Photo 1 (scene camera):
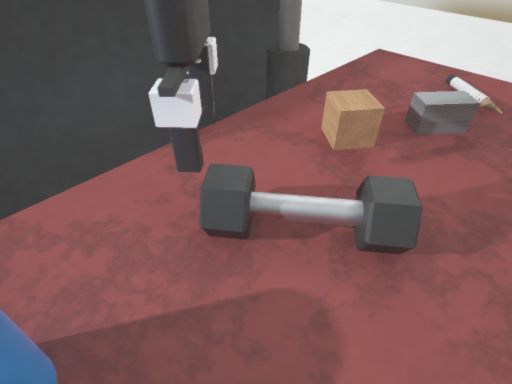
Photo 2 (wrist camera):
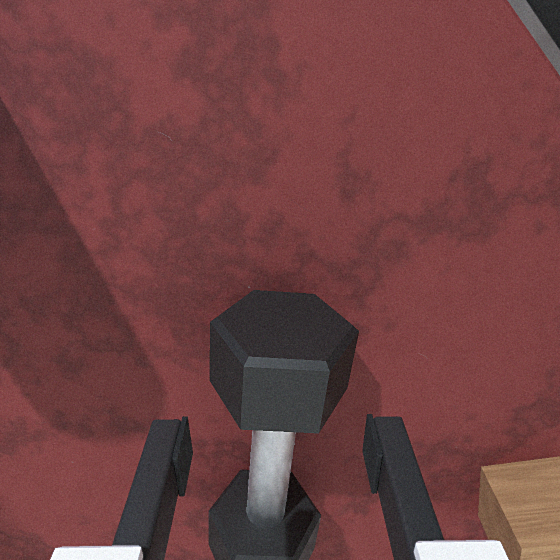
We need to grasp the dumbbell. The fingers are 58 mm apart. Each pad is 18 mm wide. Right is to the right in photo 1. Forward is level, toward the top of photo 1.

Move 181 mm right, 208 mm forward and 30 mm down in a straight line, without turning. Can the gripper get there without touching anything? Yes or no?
Yes
